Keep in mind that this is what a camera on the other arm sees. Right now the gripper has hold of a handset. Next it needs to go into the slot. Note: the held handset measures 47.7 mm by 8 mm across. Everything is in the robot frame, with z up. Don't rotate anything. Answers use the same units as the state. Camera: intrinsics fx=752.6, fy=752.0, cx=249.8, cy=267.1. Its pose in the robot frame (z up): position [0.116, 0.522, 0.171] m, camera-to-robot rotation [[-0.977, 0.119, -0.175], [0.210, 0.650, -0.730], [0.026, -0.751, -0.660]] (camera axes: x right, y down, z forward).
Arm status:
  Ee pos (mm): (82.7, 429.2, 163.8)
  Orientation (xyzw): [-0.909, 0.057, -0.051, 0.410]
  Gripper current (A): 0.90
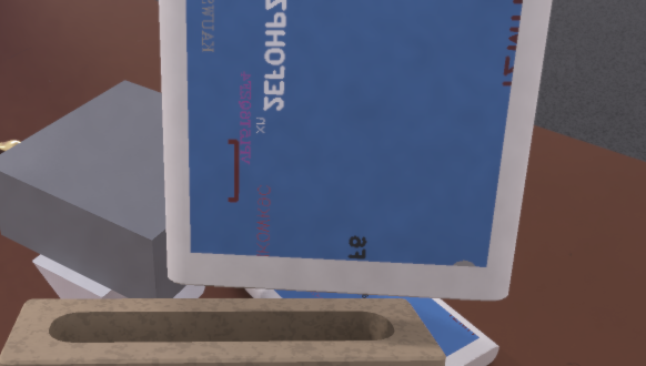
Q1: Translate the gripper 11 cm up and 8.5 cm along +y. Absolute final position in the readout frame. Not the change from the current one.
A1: (82.7, 514.2, 273.8)

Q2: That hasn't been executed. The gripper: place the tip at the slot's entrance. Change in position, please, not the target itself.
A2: (15.7, -0.6, -6.5)
